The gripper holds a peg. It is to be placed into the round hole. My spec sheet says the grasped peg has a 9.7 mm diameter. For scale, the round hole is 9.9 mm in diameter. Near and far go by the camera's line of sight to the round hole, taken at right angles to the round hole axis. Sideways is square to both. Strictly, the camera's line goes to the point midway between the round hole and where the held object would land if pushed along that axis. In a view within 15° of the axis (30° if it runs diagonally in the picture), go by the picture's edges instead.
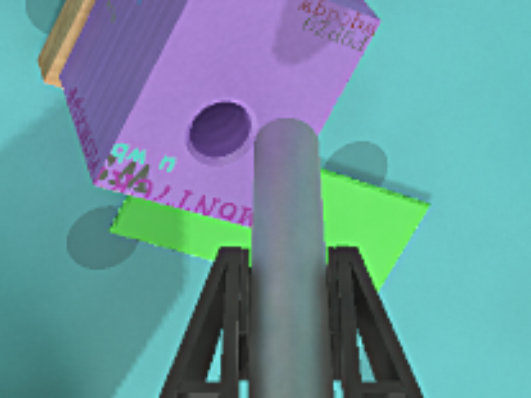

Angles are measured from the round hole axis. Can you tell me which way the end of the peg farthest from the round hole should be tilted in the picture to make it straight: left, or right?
Right
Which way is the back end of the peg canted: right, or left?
It's canted left.
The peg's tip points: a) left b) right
b
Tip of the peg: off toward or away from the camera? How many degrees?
Away, 8°
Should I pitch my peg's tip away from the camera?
No.
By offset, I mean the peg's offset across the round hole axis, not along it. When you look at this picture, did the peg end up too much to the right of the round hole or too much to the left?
right
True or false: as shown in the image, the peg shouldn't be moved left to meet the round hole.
False
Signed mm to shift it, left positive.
7.5 mm
